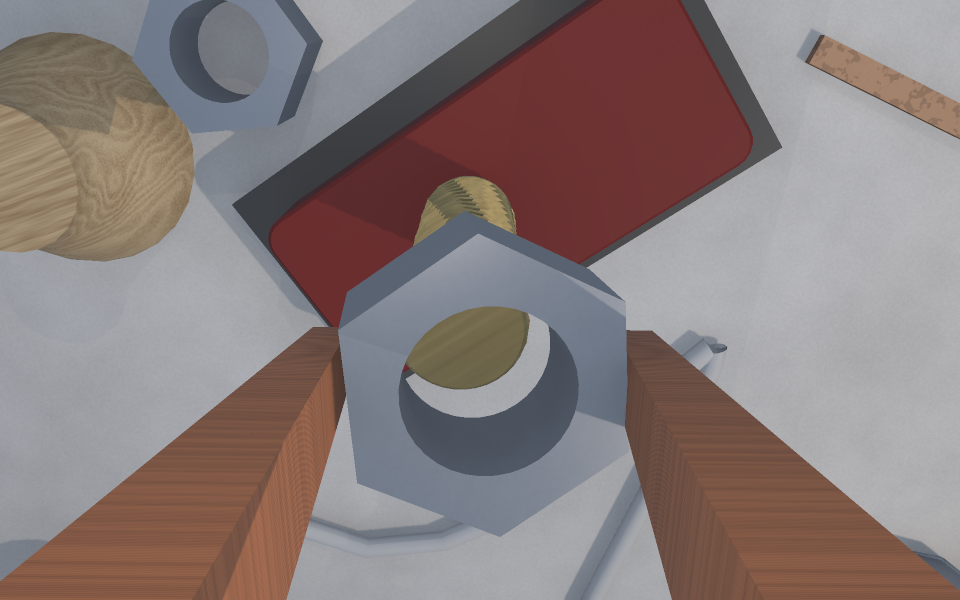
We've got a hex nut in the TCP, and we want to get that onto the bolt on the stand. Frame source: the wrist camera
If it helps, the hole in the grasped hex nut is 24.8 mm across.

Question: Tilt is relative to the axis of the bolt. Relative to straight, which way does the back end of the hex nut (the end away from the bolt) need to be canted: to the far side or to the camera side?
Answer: Far side
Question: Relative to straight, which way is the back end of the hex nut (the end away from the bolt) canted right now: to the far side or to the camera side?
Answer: Camera side
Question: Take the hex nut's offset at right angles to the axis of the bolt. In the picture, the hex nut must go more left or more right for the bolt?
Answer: More left
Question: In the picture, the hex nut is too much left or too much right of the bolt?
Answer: Too much right
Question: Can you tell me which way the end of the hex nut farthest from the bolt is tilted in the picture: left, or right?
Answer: Right
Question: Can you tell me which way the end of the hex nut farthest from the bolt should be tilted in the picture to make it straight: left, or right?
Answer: Left
